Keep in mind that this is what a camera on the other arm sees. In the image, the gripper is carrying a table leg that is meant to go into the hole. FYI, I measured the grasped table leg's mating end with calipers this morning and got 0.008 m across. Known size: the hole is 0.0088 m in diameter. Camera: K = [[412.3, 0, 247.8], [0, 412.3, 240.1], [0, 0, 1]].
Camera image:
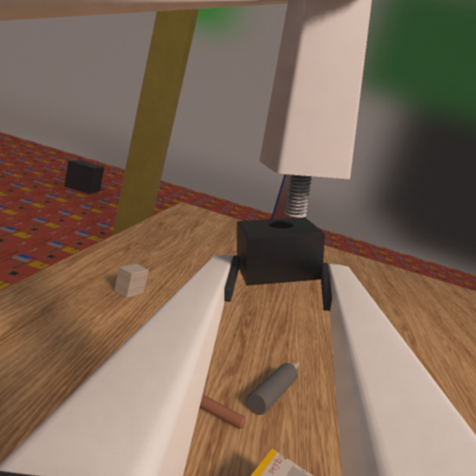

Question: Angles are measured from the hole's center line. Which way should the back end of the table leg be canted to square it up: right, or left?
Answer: It should be canted left.

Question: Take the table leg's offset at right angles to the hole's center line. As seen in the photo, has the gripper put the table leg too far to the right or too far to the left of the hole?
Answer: It has put it too far to the right.

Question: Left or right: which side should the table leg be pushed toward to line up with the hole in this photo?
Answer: left
